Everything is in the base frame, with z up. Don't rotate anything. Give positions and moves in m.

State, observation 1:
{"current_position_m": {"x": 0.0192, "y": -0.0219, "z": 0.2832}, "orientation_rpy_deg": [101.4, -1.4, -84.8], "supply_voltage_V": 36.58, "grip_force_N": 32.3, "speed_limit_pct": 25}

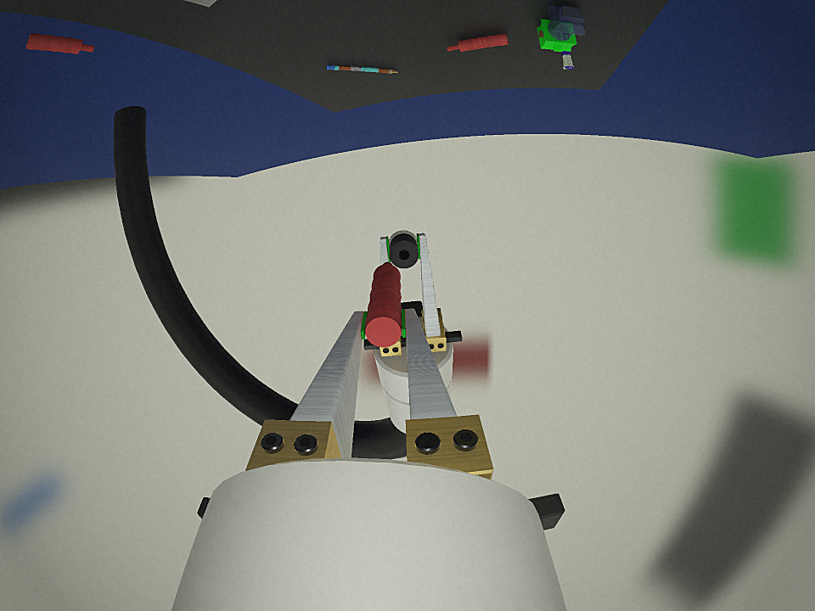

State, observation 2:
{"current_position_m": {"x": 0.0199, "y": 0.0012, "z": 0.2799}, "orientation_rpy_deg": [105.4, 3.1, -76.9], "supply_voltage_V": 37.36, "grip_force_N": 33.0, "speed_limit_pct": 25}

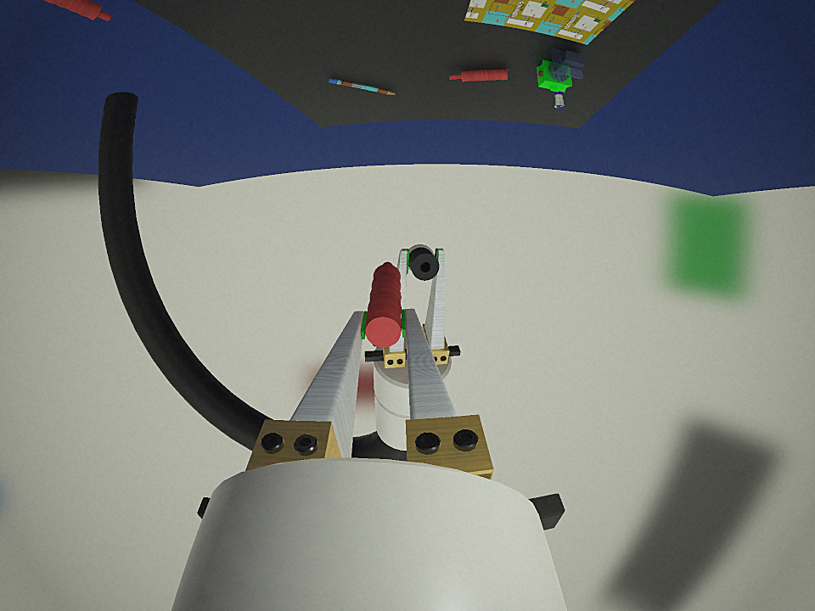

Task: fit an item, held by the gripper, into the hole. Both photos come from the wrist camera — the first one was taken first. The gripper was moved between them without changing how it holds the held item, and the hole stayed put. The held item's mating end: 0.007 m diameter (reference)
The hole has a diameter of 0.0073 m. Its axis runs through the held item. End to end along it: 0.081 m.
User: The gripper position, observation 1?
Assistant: {"x": 0.0192, "y": -0.0219, "z": 0.2832}
